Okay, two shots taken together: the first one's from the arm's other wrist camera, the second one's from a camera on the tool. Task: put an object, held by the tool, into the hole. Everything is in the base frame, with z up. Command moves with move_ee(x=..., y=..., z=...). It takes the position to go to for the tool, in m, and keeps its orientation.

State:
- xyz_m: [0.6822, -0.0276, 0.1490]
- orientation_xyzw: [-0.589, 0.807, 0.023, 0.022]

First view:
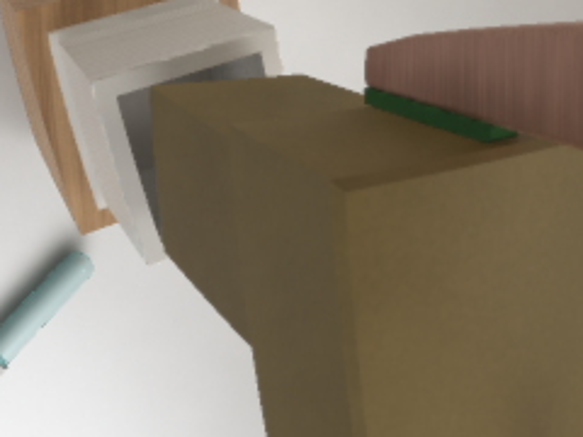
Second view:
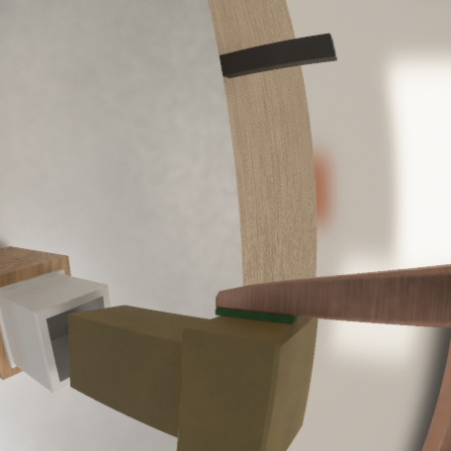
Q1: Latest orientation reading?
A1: [-0.589, 0.807, 0.023, 0.022]
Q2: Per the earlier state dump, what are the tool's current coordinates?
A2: [0.6822, -0.0276, 0.1490]
